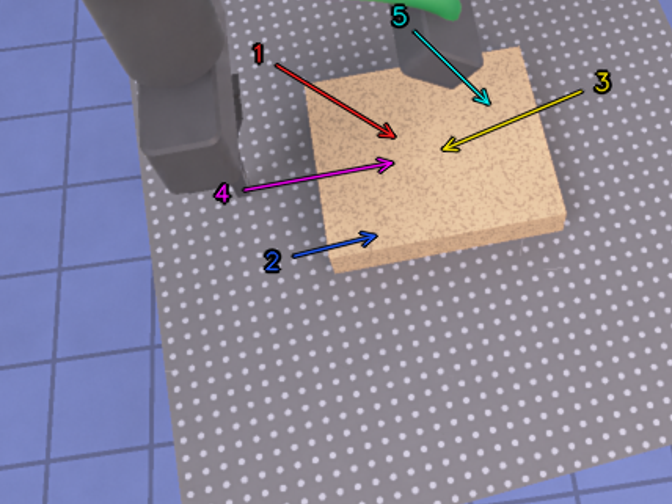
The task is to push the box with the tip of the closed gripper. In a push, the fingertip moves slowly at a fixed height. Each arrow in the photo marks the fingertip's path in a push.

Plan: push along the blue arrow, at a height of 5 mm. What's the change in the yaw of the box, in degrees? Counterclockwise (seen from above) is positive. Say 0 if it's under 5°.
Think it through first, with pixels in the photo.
The push goes from (294, 256) to (374, 236).
In the photo, it goes mostly right.
The center of mass is at (430, 155). Projected to the push's height, it's at (431, 160).
The push's line passes below the center of mass.
Pushing right, below the center of mass, turns it counterclockwise.
Answer: 9
